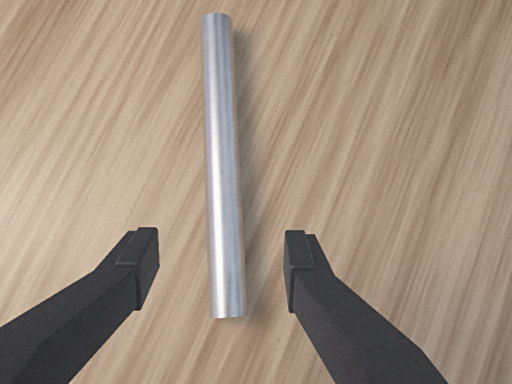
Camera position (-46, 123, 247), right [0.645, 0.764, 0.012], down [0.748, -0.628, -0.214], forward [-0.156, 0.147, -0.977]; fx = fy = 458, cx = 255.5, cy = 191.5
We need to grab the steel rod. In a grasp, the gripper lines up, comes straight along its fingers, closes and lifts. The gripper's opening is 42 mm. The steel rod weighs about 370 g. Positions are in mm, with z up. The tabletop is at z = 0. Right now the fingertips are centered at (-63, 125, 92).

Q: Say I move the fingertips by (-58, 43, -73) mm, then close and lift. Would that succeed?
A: No.
